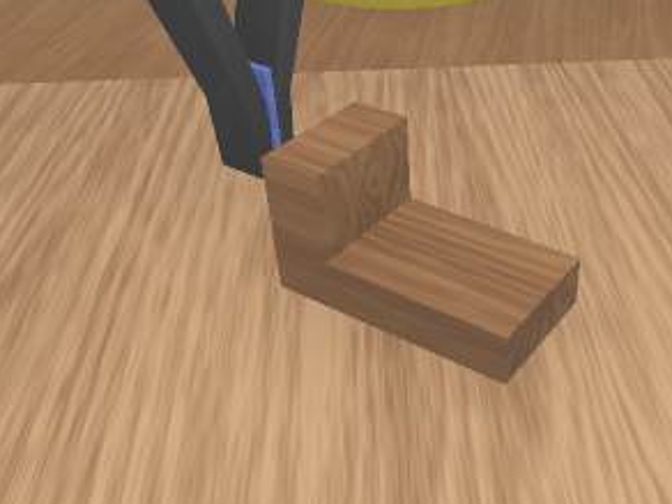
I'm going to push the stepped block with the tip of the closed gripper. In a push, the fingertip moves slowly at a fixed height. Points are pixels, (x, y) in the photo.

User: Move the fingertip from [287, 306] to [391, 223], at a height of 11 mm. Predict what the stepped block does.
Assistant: It slides, and turns clockwise by about 50° (seen from above).
